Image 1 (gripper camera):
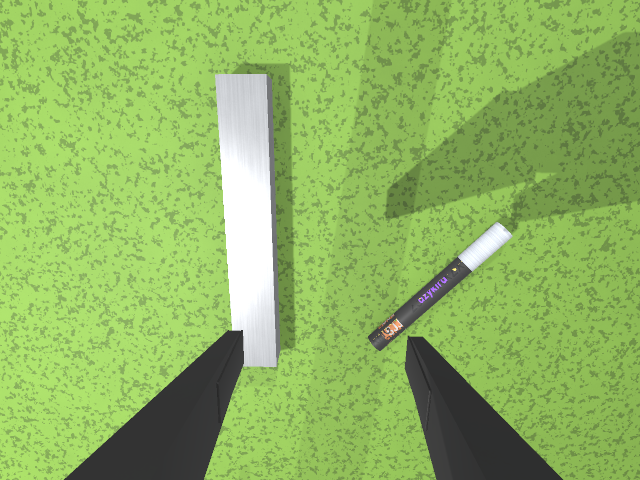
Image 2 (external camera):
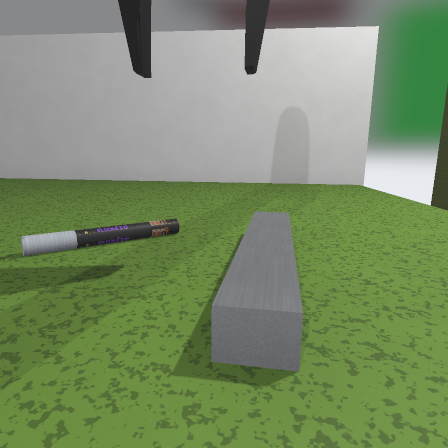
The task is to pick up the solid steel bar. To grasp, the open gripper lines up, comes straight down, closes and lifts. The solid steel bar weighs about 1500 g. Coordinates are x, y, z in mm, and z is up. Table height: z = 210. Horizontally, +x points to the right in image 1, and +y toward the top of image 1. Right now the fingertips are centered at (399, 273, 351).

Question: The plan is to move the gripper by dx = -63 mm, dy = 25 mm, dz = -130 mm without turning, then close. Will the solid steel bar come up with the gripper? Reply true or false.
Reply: true

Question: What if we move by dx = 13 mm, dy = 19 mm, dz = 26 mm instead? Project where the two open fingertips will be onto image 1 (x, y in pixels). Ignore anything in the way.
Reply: (259, 340) and (456, 347)
